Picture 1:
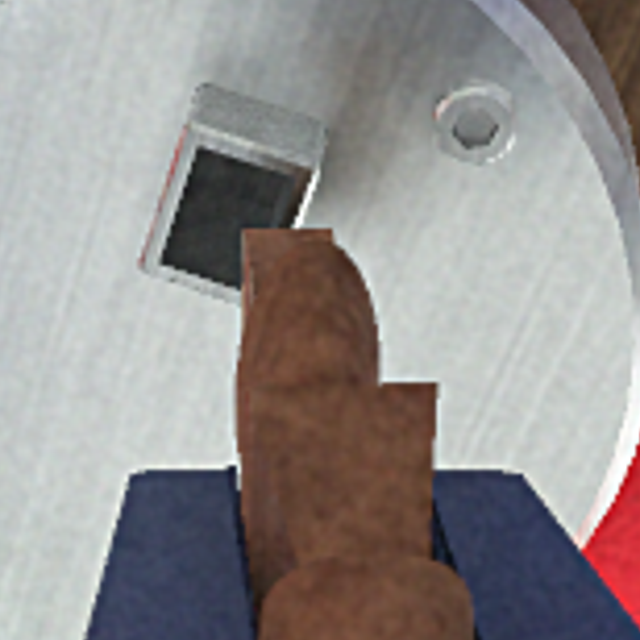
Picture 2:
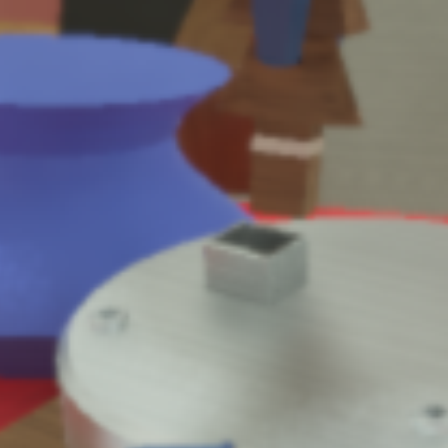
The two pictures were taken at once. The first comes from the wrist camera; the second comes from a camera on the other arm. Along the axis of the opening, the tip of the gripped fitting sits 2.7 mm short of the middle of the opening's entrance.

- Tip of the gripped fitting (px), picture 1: (284, 279)
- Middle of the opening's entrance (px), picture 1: (226, 221)
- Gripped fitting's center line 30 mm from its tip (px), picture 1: (334, 540)
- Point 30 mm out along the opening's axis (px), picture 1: (164, 440)
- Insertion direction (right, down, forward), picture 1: [0.19, -0.50, 0.84]
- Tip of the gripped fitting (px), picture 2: (282, 212)
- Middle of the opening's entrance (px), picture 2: (254, 238)
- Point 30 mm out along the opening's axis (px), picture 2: (243, 48)
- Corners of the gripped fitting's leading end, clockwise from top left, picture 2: (250, 212), (264, 205), (315, 212), (302, 220)
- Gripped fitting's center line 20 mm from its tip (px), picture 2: (292, 83)
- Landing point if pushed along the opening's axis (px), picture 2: (283, 228)
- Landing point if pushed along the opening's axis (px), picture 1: (288, 263)
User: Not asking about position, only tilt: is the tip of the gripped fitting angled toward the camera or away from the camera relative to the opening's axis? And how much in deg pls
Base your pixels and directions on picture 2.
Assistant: Toward, 9 degrees
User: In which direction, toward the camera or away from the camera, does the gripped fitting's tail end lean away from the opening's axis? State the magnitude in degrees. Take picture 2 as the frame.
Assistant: Away, 9 degrees
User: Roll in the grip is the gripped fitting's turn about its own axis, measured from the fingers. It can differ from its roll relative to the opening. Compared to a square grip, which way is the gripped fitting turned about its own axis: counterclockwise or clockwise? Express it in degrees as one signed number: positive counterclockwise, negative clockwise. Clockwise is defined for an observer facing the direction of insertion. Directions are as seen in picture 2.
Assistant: 1
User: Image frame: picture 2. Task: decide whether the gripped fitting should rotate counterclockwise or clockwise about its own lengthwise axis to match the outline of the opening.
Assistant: Clockwise
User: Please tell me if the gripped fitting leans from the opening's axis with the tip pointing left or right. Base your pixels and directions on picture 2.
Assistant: Left
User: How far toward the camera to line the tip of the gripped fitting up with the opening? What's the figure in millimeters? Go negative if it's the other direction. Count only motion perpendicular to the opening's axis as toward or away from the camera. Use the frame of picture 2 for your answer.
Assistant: 3.2
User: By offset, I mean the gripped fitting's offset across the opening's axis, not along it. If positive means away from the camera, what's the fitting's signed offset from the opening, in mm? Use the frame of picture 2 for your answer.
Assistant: +3.2 mm
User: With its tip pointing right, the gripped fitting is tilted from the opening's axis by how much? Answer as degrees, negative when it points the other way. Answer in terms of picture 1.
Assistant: -11
